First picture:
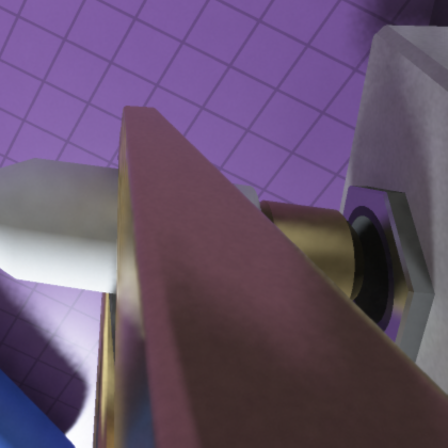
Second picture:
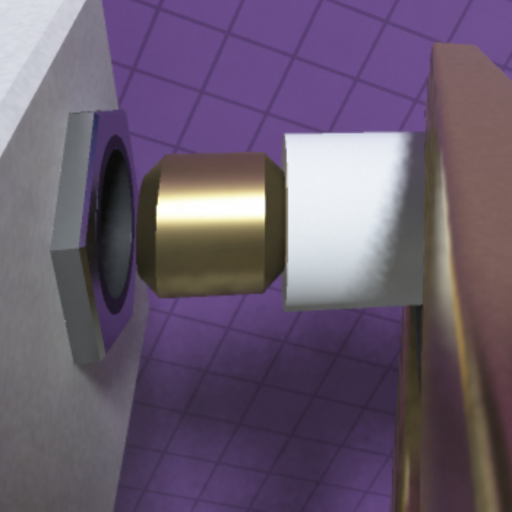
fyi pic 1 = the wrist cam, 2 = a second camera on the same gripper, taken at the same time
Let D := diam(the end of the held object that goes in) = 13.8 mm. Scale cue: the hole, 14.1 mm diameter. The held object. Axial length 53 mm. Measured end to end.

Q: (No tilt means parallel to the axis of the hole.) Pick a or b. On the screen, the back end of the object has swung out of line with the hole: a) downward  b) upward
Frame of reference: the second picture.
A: a
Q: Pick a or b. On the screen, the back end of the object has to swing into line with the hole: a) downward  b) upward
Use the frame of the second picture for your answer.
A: b
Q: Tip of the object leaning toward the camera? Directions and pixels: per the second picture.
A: Yes
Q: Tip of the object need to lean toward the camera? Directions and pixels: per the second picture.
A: No
